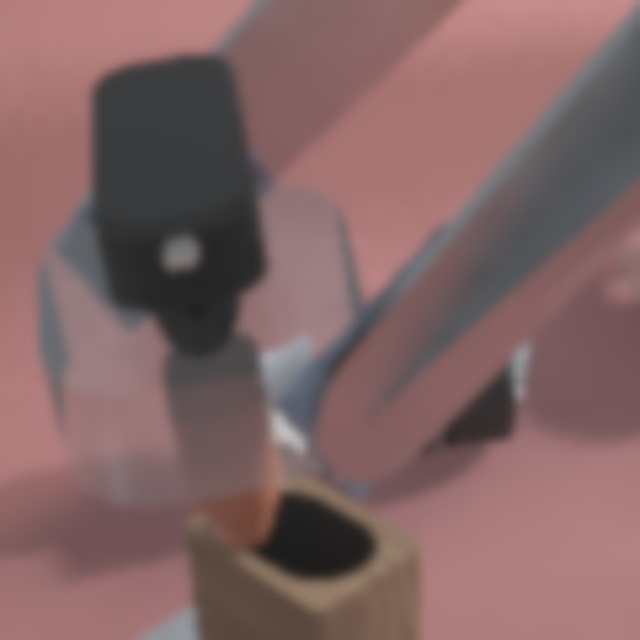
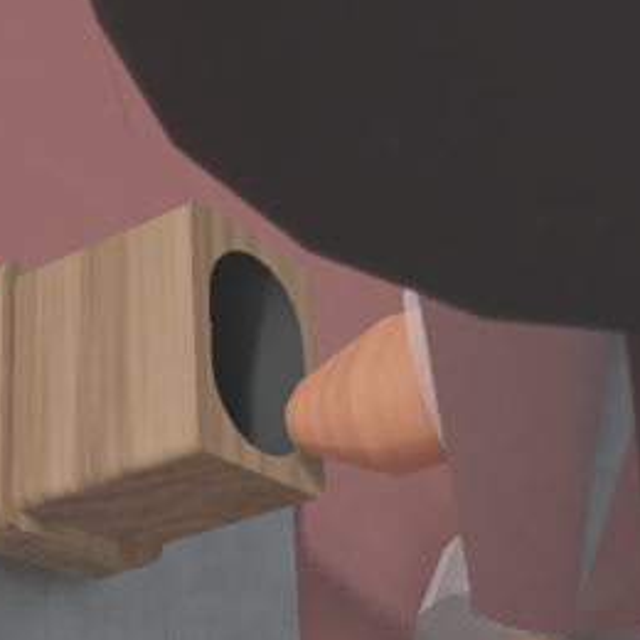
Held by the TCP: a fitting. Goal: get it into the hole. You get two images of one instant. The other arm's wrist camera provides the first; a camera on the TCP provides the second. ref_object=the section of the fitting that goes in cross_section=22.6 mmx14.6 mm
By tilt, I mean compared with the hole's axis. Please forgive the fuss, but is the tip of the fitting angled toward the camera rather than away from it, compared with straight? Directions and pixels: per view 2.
Yes
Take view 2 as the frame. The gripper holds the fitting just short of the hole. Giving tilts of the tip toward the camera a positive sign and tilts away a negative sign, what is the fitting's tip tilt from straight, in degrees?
+4.5°
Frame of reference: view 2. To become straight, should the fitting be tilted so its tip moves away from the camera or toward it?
It should be tilted so its tip moves away from the camera.
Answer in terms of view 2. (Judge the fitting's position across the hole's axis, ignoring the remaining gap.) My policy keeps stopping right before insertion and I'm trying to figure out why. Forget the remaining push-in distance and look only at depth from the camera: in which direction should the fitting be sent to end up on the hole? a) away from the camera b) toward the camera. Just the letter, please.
b
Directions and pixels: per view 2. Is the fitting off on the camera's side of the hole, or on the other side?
the other side
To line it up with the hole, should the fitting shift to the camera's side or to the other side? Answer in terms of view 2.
the camera's side
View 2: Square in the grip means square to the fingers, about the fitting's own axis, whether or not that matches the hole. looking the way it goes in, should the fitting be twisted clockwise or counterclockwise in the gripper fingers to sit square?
counterclockwise
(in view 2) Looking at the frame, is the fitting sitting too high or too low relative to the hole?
Too low
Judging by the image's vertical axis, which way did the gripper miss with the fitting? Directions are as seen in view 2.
Down
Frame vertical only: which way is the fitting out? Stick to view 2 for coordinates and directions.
Toward the bottom
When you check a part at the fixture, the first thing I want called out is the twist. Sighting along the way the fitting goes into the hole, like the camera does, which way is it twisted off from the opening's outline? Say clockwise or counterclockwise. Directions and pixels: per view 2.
clockwise
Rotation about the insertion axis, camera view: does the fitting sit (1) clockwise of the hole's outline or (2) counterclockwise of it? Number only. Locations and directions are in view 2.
1
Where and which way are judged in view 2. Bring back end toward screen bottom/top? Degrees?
Toward screen top, 4.3°
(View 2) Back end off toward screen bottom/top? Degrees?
Toward screen bottom, 4.3°
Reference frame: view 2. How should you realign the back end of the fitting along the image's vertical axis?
Tilt it up
